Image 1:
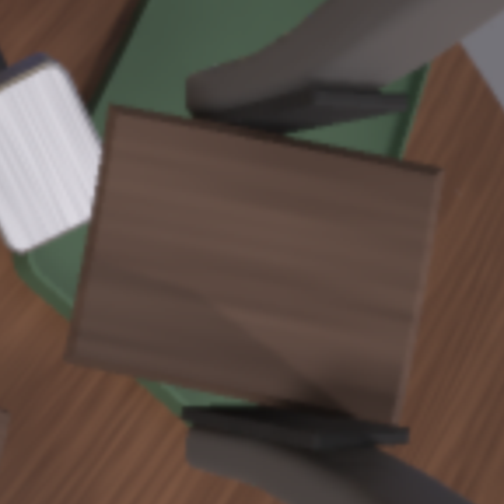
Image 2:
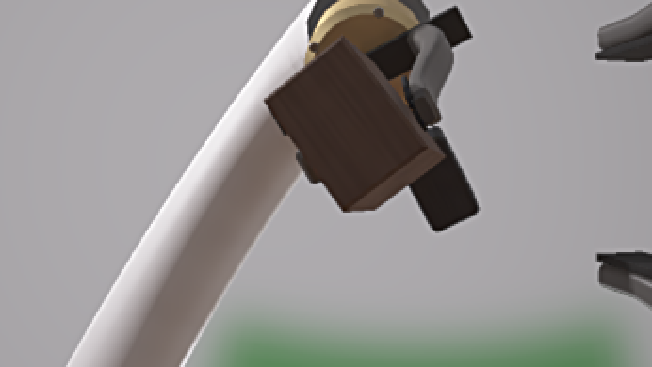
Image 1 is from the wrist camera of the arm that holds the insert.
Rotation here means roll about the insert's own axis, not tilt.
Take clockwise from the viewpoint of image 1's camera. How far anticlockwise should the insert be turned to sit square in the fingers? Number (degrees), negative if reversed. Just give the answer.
11
